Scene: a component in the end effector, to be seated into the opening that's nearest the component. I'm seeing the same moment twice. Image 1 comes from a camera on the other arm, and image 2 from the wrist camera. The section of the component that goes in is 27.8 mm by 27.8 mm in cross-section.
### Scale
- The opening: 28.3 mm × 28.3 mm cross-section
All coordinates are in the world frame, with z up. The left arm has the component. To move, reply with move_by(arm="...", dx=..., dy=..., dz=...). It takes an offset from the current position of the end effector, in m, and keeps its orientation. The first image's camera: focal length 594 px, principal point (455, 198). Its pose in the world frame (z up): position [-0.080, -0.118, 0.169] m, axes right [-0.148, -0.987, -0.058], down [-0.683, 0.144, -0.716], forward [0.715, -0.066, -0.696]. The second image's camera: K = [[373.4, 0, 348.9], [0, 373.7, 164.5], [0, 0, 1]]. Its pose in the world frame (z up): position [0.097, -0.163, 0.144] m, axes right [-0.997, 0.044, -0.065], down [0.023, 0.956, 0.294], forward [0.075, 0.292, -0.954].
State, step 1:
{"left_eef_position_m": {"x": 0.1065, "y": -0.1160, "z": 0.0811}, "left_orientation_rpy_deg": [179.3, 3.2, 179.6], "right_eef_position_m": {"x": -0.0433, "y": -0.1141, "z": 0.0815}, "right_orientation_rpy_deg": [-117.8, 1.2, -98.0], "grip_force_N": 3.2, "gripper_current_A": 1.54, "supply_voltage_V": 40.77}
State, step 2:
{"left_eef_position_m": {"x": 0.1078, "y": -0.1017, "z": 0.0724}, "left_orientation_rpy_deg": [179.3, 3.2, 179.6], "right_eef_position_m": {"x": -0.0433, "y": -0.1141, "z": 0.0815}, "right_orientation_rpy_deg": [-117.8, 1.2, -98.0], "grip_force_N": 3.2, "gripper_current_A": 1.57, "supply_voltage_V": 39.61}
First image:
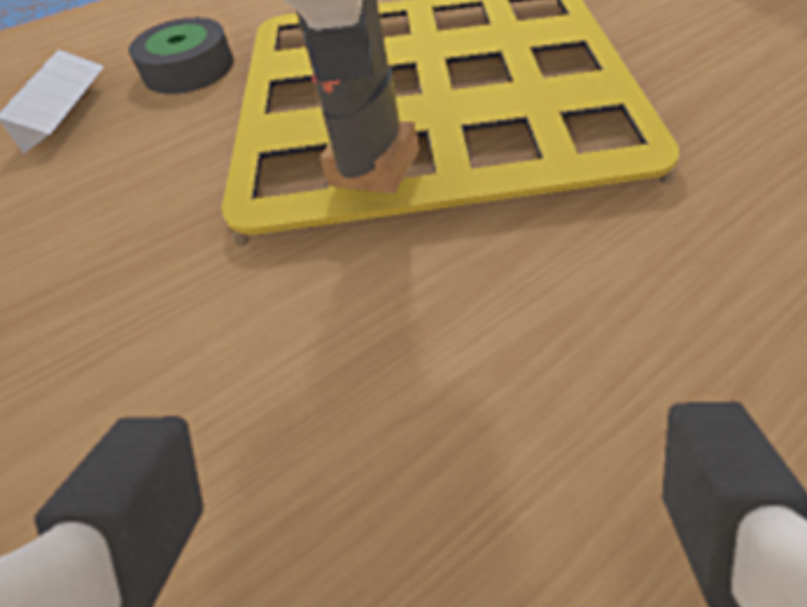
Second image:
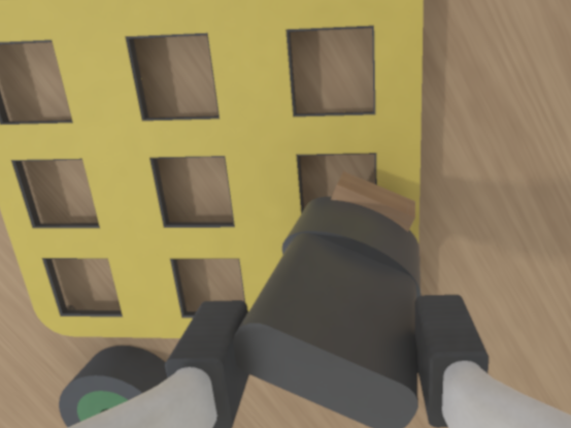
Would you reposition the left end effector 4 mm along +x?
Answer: move_by(arm="left", dx=0.0040, dy=0.0000, dz=0.0000)
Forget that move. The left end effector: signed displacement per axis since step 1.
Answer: {"x": 0.0013, "y": 0.0143, "z": -0.0087}
